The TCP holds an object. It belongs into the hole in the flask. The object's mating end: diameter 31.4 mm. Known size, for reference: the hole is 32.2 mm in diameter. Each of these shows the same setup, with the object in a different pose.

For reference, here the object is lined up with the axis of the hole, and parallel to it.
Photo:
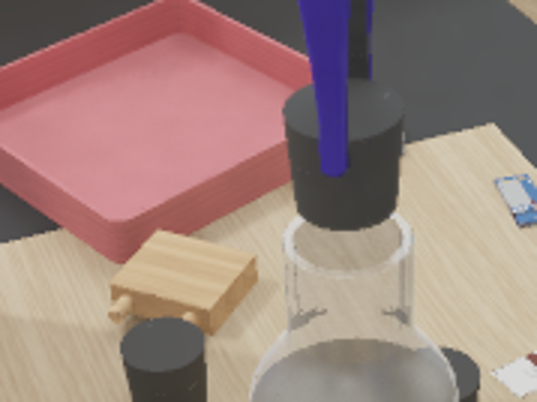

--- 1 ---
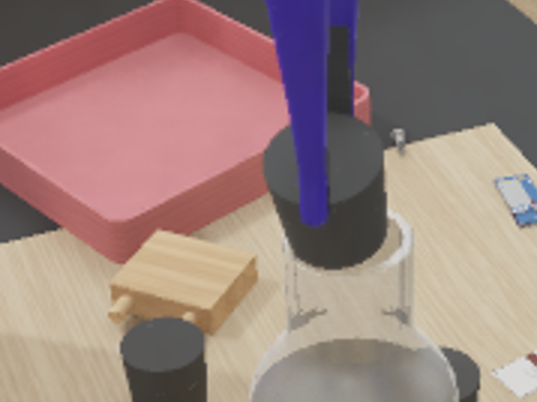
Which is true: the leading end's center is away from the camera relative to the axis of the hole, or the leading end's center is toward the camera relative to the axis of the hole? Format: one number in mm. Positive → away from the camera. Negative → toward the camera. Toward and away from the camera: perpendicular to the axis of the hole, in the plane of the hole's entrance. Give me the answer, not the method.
-2.9
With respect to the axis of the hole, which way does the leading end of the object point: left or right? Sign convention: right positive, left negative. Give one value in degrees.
6
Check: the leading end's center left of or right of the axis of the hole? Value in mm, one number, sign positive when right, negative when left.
-2.9
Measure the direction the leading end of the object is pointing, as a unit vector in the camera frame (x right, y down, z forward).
[0.14, 0.56, 0.81]

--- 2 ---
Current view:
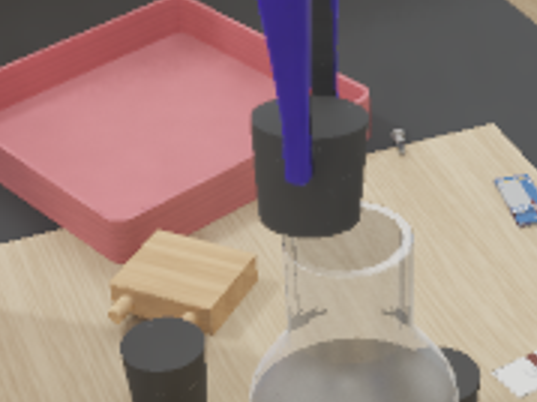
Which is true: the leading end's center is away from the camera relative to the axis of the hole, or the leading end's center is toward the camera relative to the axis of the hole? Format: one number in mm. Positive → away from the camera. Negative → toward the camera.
1.3
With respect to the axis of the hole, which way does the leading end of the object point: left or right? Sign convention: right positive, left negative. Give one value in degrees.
-3
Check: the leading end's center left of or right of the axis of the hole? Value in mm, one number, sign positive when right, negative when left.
-10.7
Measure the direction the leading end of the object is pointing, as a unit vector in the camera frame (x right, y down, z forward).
[0.00, 0.86, 0.51]

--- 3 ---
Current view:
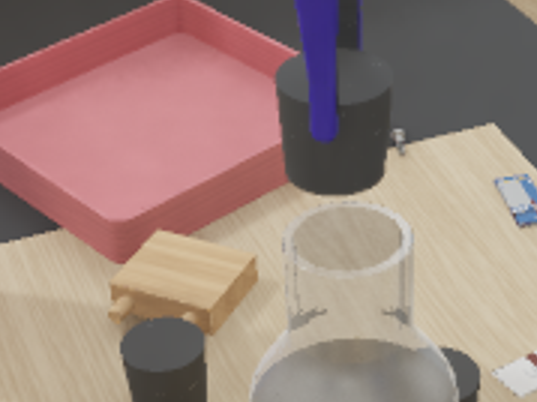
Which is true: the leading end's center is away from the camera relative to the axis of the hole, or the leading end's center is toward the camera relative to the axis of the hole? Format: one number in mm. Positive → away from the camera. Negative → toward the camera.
14.8
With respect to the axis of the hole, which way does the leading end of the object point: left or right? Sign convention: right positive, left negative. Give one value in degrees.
-1
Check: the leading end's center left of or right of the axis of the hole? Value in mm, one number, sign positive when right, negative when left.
-2.9
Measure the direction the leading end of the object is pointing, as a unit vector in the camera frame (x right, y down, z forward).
[0.02, 0.78, 0.63]

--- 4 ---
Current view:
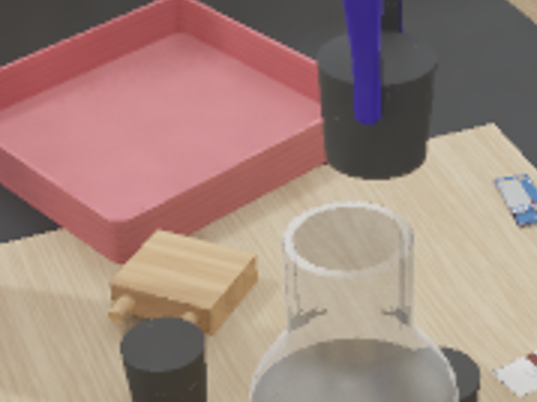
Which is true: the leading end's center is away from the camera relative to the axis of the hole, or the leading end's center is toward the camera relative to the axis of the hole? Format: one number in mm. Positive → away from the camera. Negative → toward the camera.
12.4
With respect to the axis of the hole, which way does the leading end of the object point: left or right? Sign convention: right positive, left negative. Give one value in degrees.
-1
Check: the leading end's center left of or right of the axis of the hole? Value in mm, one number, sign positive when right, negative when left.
8.8
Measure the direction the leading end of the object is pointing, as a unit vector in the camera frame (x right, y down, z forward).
[0.02, 0.79, 0.61]

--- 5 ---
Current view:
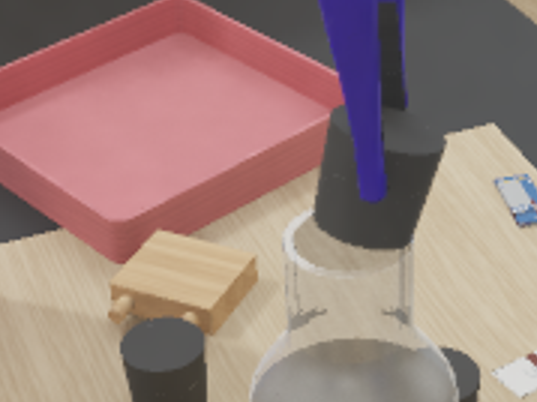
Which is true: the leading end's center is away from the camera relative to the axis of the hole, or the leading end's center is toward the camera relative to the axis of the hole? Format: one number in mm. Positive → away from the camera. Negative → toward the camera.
-3.7
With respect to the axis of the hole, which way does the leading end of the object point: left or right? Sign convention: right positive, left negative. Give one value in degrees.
-15
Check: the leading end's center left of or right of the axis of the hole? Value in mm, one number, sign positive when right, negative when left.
4.3
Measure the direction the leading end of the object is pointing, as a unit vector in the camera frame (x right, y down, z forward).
[-0.22, 0.85, 0.49]

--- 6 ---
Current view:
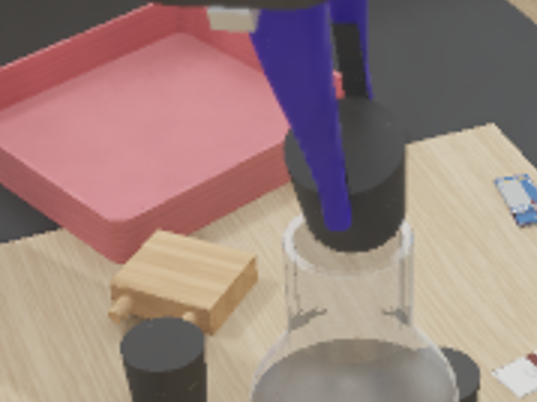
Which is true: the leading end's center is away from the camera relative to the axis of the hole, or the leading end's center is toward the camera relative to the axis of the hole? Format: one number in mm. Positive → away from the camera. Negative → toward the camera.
-0.1
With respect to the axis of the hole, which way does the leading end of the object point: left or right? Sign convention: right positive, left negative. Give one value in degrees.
5
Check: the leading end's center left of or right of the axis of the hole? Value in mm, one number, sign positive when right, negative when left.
2.4
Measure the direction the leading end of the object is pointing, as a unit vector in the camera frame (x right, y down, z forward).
[0.12, 0.50, 0.86]

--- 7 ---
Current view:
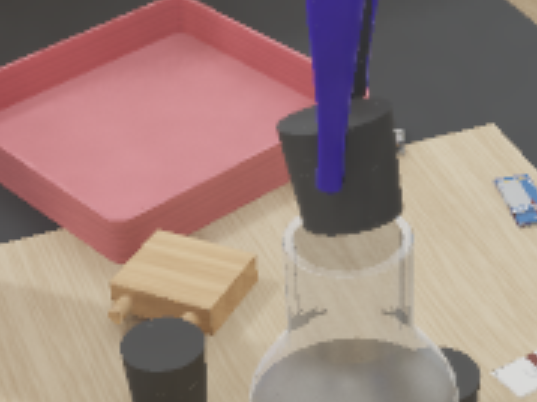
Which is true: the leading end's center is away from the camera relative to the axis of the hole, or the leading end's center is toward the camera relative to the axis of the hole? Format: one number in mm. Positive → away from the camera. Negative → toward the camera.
1.8
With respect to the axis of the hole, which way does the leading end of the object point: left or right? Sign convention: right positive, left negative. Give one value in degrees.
9
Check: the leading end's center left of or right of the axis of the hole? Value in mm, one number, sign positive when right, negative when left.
1.9
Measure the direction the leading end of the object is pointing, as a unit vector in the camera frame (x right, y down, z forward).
[0.19, 0.90, 0.39]
